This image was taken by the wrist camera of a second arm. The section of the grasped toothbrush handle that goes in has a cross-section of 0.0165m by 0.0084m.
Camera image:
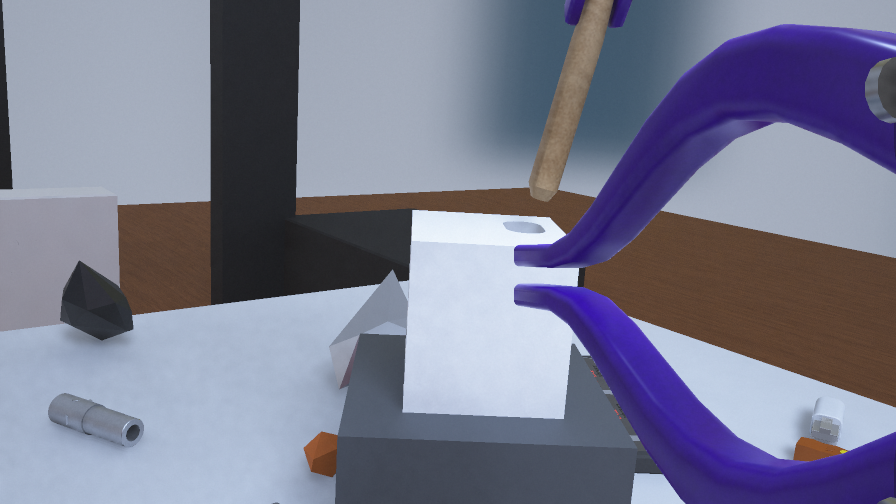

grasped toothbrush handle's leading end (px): (539, 198)
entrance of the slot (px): (523, 227)
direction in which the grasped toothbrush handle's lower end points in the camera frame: [-0.27, 0.94, 0.19]
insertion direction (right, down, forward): [-0.06, 0.97, 0.21]
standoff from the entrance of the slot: 9.0 mm
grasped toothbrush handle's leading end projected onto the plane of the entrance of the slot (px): (536, 226)

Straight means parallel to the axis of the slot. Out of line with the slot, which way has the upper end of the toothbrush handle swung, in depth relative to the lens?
Away from the lens

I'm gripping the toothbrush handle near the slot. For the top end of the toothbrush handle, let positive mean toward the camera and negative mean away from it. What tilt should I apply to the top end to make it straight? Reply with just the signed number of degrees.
2.3

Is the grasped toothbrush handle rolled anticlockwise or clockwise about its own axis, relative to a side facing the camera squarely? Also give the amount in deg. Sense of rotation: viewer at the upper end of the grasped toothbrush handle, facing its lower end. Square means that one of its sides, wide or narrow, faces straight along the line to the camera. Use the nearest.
10.0° anticlockwise

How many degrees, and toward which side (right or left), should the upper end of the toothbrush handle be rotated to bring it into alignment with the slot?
11.7° to the left
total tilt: 12.0°
